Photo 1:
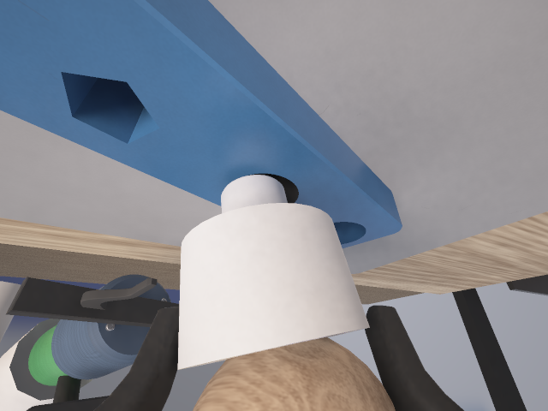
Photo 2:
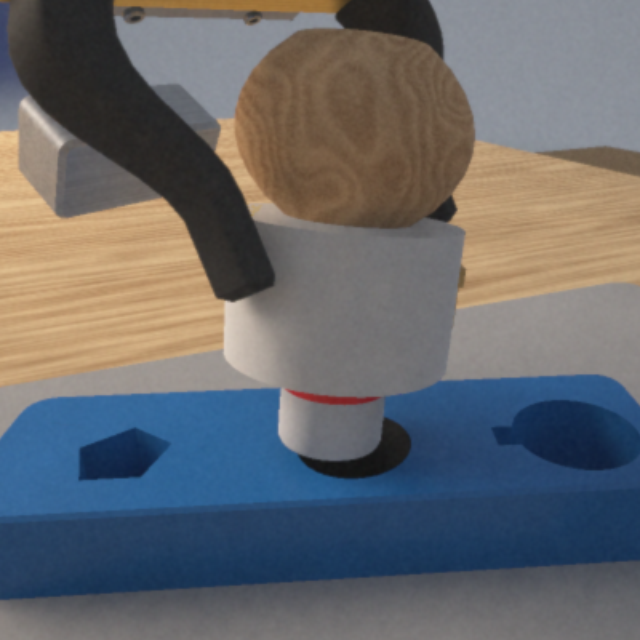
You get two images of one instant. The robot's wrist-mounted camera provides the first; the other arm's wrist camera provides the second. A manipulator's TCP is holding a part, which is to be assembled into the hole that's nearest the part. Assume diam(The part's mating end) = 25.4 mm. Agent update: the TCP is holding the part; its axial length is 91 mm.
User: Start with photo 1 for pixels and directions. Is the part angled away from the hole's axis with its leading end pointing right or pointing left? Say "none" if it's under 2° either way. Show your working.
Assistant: Leading end at (253, 194)
50 mm back along its center line: (275, 331)
If it were straight, that would be at (244, 335)
The difference has a component of 30.1 px right
At about 3.4 px/mm, that's 30.1 / 3.4 = 8.9 mm
Its tail end leans asin(8.9 / 50) = 10° that way, so its leading end points left
Final answer: left

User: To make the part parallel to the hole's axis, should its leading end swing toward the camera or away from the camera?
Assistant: toward

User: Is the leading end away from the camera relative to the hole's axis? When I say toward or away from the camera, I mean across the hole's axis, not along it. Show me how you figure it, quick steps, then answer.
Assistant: Photo 1: leading end at (253, 194), hole at (264, 195)
Photo 2: leading end at (329, 437), hole at (353, 442)
Let g be the gap along the axis, d the offset away from photo 1's camera, and s the offset to the right in photo 1
s ≈ -4.8 mm
In photo 1 it looks -0.2 mm out along the axis: 0.83 g + 0.55 d + 0.02 s = -0.2
In photo 2 it looks 1.6 mm out along the axis: 0.82 g - 0.42 d + 0.38 s = 1.6
Solving: g = 2.3 mm, d = -3.7 mm
Final answer: no
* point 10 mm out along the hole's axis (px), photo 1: (263, 215)
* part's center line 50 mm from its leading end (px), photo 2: (346, 236)
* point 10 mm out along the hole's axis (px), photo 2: (352, 408)
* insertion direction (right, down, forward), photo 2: [0.01, 0.91, 0.42]
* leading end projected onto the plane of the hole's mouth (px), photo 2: (329, 444)
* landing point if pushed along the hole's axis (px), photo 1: (253, 189)
